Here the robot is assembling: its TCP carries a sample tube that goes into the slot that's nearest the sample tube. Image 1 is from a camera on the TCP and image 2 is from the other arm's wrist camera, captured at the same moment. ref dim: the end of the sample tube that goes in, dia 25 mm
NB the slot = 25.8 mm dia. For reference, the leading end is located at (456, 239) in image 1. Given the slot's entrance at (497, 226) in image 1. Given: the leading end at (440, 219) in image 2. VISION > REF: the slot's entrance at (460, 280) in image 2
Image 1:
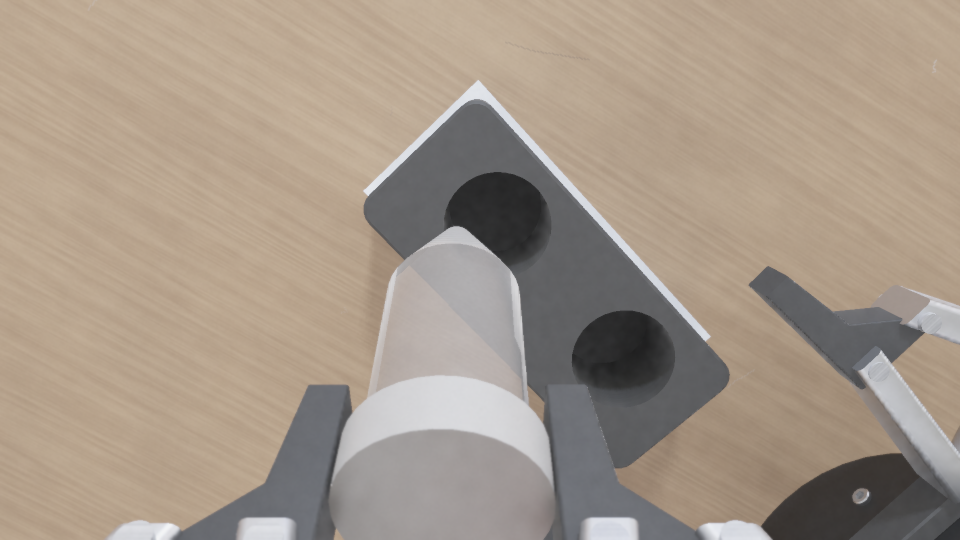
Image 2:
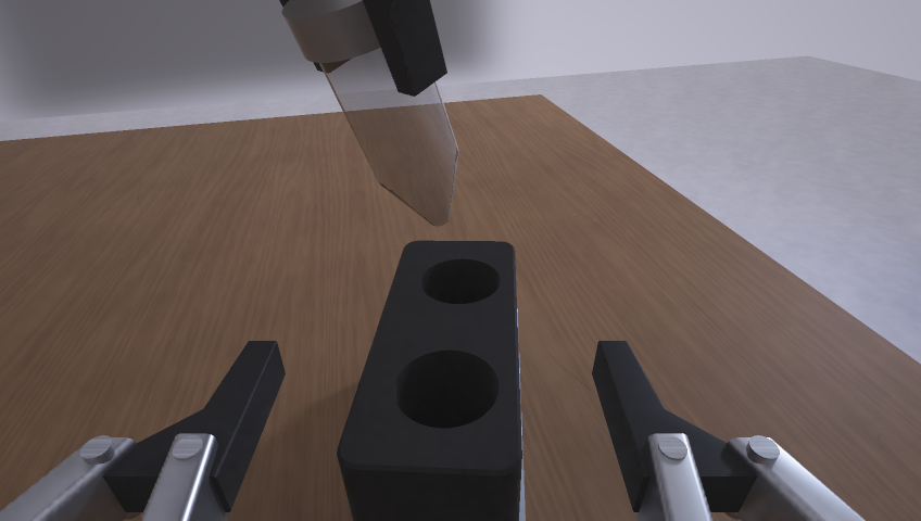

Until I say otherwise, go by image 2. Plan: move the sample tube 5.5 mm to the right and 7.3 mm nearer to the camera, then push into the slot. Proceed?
No. Swing the sample tube's tail end 15° to the right and 13° further from the camera, pivoting on its leading end. Then make that move, and slide it straight in.
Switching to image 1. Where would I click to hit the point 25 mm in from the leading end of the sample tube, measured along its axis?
(453, 308)
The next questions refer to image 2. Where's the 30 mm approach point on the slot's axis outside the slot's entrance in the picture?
(457, 194)
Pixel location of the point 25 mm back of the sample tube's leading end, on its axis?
(413, 154)
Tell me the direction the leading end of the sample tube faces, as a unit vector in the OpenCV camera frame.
[0.27, 0.67, 0.69]
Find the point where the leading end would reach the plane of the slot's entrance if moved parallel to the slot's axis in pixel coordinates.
(443, 268)
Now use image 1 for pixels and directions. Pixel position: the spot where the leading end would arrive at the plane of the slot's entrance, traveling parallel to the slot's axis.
(459, 223)
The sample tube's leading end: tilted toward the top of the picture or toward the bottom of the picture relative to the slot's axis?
Up
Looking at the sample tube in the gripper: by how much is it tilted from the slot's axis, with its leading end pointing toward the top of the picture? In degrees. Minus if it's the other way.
19
